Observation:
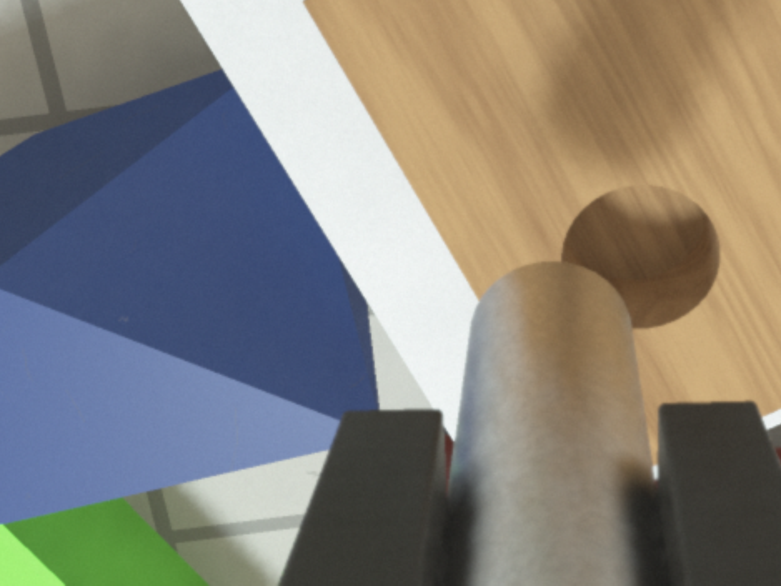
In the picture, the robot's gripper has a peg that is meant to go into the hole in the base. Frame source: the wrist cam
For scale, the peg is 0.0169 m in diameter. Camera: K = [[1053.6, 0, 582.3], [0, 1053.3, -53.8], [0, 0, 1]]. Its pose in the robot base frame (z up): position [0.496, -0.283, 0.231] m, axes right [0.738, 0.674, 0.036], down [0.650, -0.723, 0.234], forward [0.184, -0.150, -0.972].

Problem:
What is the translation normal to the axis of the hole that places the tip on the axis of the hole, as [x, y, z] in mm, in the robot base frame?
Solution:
[10.0, 5.6, 0.0]

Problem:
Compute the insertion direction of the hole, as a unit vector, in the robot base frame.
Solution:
[0.00, 0.00, -1.00]

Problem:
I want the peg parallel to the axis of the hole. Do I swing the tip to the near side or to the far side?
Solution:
near side

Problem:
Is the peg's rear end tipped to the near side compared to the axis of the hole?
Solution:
yes

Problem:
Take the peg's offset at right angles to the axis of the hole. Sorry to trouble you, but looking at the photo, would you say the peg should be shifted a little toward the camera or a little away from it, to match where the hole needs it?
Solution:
away

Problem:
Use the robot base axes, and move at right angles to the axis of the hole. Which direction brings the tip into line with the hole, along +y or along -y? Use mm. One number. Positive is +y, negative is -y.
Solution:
5.6

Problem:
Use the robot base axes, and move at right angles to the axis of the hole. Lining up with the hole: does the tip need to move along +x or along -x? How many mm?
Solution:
10.0 mm +x

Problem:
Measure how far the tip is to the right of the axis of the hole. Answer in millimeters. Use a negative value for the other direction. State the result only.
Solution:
-10.9

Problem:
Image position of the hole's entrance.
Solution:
(641, 258)

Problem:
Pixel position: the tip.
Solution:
(550, 337)

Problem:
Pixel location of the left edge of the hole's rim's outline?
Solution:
(561, 265)

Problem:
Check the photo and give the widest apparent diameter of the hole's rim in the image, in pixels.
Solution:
159

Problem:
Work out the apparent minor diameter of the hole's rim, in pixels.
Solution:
143

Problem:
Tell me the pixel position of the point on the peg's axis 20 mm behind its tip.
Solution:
(551, 464)

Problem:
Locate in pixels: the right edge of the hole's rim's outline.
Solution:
(720, 250)

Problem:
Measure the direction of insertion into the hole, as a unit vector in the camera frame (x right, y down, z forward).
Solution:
[-0.04, -0.23, 0.97]

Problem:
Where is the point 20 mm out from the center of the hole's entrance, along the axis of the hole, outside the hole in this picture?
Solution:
(658, 358)

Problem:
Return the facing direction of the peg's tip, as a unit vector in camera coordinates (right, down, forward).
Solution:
[-0.03, -0.17, 0.98]
